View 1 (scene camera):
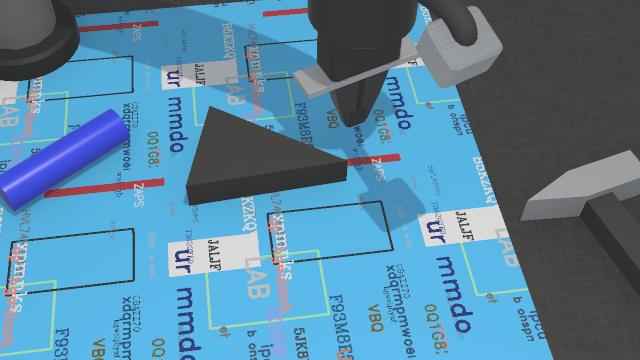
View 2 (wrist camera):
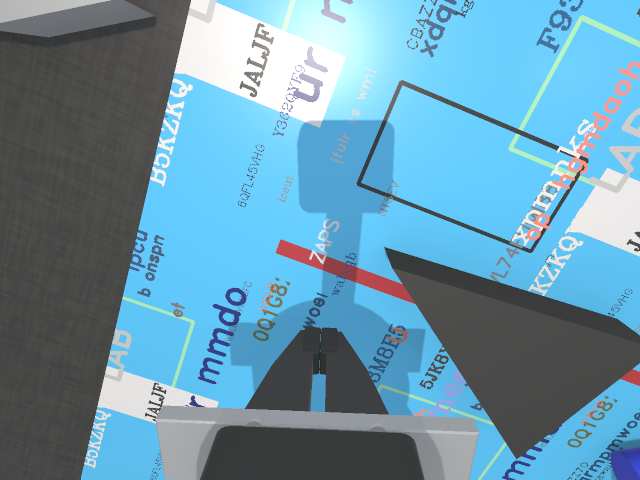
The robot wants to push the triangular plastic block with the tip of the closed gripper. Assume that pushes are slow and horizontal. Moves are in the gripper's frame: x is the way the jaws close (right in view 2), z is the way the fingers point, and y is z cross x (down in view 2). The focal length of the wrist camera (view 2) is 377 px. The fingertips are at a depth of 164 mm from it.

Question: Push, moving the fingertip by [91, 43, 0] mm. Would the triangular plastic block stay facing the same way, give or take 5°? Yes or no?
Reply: No
